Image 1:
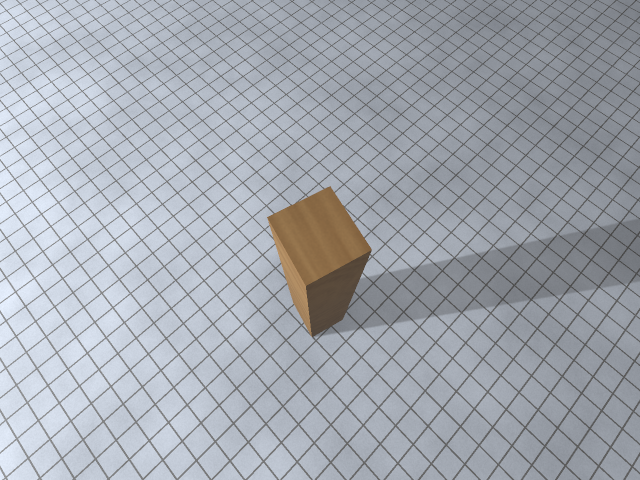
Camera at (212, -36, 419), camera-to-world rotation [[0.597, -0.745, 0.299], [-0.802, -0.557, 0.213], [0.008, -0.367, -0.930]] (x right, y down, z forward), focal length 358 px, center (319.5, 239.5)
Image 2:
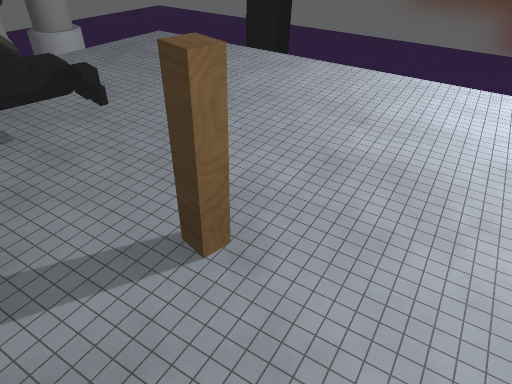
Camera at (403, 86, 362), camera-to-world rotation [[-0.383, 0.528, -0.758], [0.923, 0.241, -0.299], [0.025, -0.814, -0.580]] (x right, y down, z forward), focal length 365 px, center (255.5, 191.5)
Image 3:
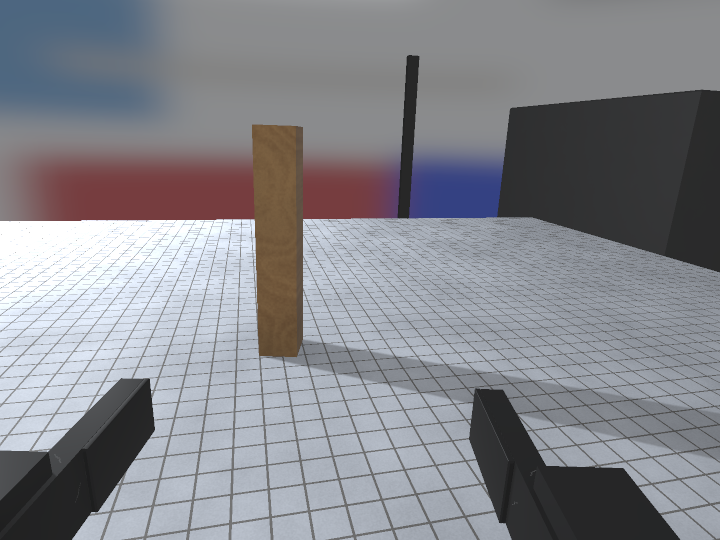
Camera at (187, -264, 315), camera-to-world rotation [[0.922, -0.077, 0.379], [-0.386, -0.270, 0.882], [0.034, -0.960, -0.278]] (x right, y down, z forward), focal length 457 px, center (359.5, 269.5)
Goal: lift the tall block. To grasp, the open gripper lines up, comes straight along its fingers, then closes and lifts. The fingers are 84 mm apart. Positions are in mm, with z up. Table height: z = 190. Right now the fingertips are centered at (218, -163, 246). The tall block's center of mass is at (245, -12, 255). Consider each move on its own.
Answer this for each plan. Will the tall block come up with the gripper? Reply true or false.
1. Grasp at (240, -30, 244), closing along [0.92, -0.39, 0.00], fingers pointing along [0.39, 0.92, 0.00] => false
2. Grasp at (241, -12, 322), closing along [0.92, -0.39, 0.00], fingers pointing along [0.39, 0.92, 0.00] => true
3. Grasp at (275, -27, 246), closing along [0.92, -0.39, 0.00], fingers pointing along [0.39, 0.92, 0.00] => false
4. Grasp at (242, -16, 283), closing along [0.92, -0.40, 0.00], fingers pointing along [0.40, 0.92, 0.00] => true
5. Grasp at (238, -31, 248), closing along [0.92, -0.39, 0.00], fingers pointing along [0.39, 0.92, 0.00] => false
